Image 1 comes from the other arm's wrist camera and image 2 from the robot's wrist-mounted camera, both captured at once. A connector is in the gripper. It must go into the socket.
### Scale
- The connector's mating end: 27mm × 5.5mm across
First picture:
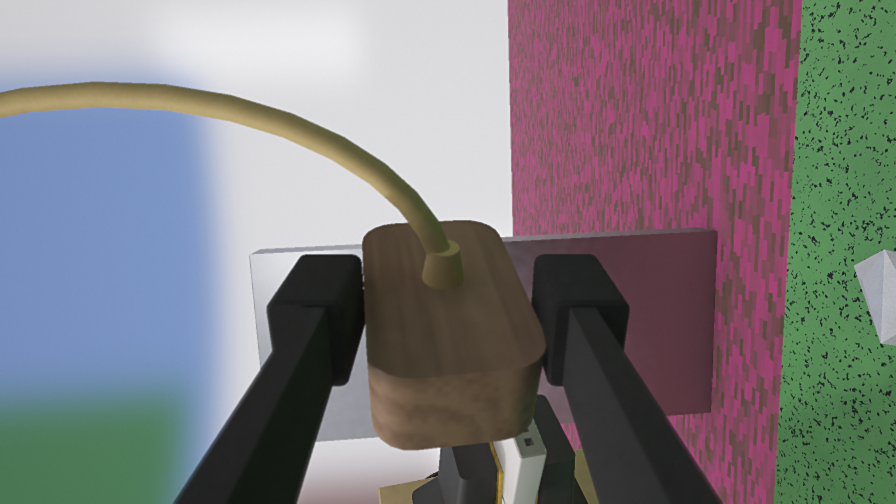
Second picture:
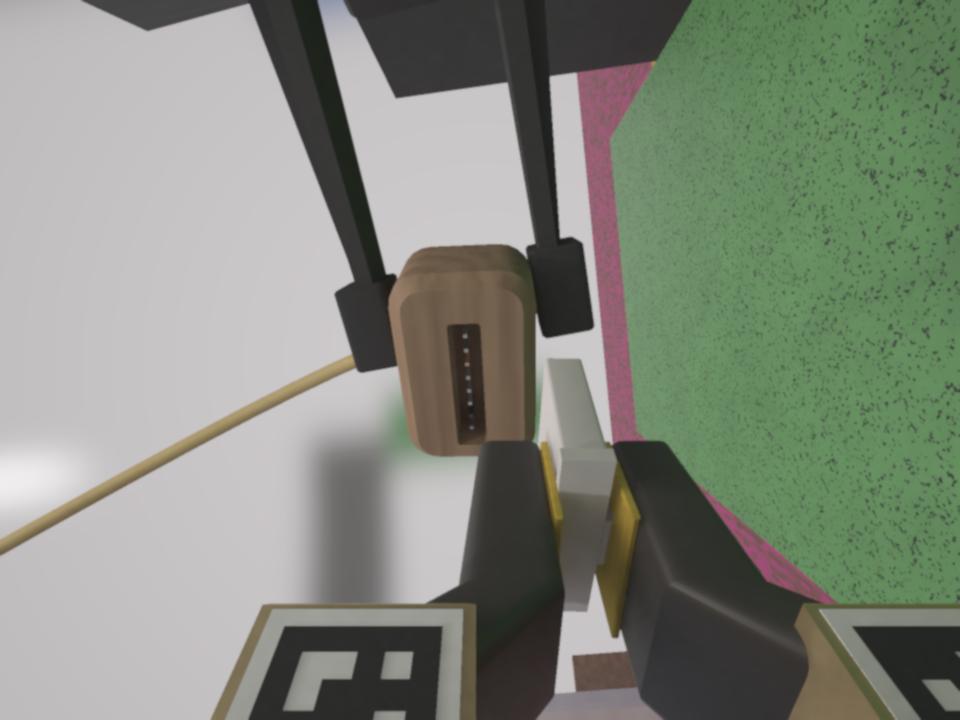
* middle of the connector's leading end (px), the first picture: (512, 398)
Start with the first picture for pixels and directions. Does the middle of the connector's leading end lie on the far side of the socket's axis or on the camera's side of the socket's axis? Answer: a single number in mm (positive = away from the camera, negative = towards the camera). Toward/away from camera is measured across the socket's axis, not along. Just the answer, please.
3
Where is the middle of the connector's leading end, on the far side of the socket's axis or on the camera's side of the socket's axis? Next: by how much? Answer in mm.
far side, 3 mm
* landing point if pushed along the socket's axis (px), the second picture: (548, 381)
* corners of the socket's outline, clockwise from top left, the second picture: (446, 324), (480, 323), (487, 444), (457, 445)
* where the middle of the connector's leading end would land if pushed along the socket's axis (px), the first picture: (519, 349)
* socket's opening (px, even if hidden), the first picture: (440, 352)
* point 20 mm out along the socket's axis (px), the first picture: (438, 421)
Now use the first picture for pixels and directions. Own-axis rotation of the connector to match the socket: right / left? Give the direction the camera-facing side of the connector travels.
left
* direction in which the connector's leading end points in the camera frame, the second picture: [0.02, -0.53, 0.85]
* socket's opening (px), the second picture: (468, 388)
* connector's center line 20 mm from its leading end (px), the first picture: (503, 455)
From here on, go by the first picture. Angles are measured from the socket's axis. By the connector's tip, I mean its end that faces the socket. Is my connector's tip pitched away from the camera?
No.
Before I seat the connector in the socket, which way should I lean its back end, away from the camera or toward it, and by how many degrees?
Toward the camera, by 2 degrees.
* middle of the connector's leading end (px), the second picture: (556, 427)
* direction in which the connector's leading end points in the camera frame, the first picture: [0.03, -0.81, -0.58]
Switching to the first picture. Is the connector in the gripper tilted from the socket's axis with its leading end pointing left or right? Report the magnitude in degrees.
0°
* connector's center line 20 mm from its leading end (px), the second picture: (572, 526)
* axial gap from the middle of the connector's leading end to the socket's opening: 14 mm
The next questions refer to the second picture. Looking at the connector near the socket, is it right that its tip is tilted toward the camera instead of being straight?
Yes
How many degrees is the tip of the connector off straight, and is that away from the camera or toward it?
2°, toward the camera
